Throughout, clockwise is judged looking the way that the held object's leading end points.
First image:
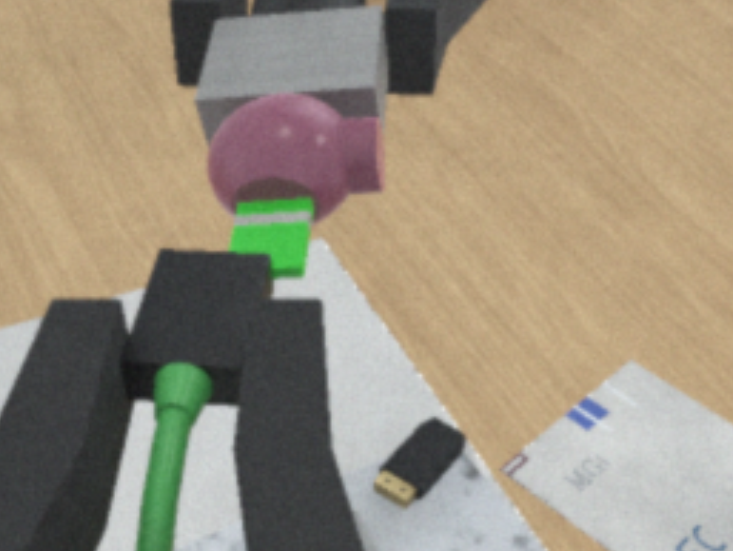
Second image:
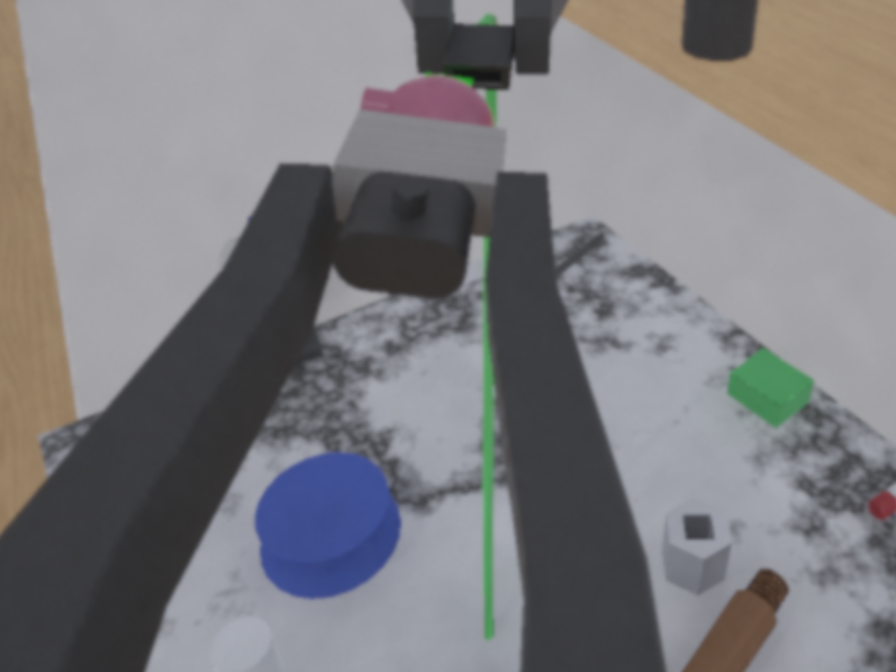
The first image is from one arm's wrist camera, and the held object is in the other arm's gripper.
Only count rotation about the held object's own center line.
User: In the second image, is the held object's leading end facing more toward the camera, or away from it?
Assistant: Away
